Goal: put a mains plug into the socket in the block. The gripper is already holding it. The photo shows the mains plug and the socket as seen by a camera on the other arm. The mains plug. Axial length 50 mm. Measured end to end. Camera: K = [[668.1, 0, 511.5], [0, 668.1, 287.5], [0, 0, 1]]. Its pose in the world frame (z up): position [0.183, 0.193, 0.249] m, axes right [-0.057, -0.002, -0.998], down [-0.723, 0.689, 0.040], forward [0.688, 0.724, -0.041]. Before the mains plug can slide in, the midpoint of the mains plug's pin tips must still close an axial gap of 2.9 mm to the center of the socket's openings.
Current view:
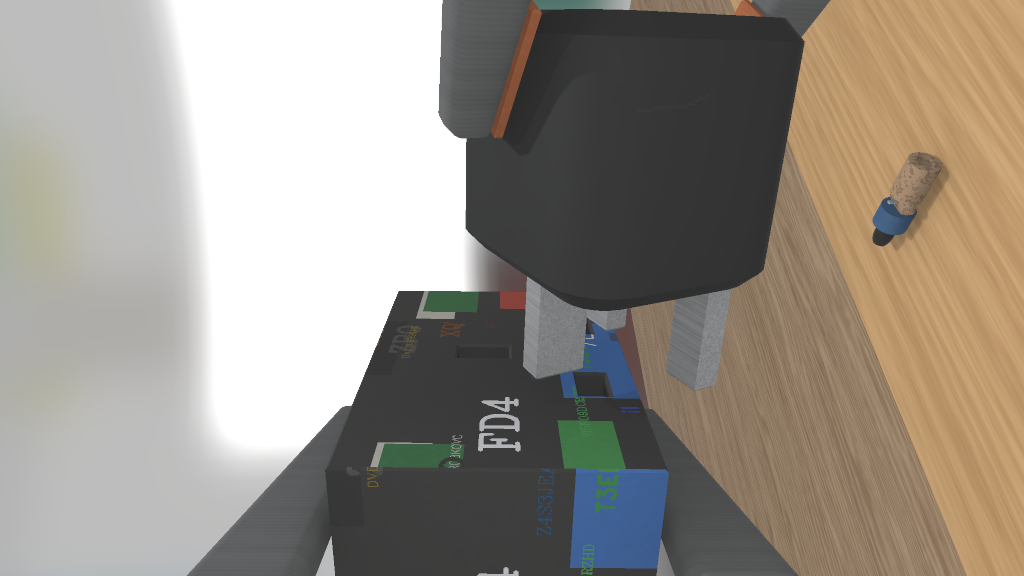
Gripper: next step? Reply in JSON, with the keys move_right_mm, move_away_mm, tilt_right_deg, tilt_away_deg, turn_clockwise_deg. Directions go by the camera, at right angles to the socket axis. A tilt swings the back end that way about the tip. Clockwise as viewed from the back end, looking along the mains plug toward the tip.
{"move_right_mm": -10.7, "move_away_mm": 7.8, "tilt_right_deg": -1, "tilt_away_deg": 1, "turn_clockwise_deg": 26}
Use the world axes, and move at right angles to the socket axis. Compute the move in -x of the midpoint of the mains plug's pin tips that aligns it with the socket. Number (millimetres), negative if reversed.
-8.5
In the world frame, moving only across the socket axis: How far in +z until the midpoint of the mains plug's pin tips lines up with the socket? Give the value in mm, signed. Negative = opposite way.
9.5
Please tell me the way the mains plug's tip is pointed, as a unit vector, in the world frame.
[-0.42, 0.91, 0.05]
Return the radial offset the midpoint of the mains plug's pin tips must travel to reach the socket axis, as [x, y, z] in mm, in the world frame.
[8.5, 3.6, 9.5]
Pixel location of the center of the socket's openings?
(528, 351)
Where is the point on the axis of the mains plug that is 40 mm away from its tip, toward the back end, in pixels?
(617, 93)
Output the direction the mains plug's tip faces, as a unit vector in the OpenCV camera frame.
[-0.03, 0.93, 0.36]
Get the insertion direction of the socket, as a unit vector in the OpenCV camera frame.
[-0.02, 0.93, 0.35]
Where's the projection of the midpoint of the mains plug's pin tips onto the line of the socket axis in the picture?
(528, 336)
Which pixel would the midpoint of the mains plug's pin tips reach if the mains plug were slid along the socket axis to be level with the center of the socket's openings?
(593, 377)
